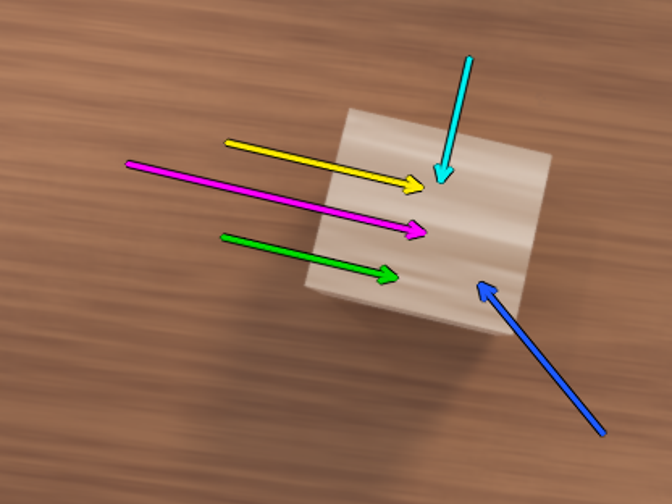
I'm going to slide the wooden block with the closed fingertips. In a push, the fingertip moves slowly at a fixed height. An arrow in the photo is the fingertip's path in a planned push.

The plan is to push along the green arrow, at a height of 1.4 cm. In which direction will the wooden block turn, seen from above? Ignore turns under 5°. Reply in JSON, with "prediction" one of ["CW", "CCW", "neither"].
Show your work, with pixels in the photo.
The push goes from [223, 237] to [394, 277].
In the photo, it goes mostly right.
The center of mass is at [428, 230].
The push's line passes below the center of mass.
Pushing right, below the center of mass, turns it counterclockwise.
Answer: {"prediction": "CCW"}
